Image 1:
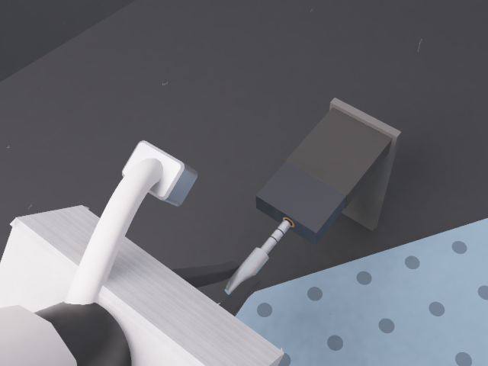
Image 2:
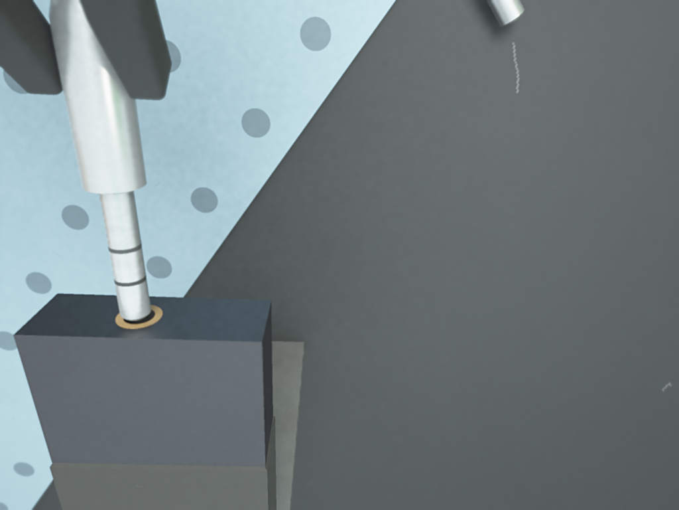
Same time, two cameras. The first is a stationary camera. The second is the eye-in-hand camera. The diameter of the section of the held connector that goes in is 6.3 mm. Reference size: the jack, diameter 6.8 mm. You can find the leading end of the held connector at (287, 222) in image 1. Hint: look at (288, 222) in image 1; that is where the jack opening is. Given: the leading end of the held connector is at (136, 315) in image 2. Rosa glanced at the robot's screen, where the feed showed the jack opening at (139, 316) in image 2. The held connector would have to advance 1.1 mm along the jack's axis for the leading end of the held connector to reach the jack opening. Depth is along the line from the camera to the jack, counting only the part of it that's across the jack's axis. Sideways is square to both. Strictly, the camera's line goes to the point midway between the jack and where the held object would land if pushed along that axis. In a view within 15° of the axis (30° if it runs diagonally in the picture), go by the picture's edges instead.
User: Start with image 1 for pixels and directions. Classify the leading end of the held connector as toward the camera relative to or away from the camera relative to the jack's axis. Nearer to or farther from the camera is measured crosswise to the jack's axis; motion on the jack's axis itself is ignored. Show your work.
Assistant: Image 1: leading end at (287, 222), jack at (288, 222)
Image 2: leading end at (136, 315), jack at (139, 316)
Let g be the gap along the axis, d the offset away from image 1's camera, and s the offset to the right in image 1
s ≈ -0.4 mm
In image 1 it looks 0.5 mm out along the axis: 0.91 g + 0.41 d = 0.5
In image 2 it looks -0.6 mm across the axis (right is positive): 0.68 d - 0.74 s = -0.6
Solving: g = 1.1 mm, d = -1.3 mm
Final answer: toward
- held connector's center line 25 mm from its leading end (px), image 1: (266, 248)
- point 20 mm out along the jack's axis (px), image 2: (126, 234)
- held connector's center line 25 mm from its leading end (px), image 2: (119, 208)
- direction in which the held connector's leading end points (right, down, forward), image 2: [-0.05, 0.90, 0.43]
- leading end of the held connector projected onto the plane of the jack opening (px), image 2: (137, 319)
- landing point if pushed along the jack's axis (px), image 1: (288, 221)
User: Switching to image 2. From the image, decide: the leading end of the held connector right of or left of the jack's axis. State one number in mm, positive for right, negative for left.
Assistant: -0.6
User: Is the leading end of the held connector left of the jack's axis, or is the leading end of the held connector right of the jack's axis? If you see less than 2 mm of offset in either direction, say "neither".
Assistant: neither
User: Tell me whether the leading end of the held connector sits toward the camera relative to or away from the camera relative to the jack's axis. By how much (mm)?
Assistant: toward, 1.2 mm
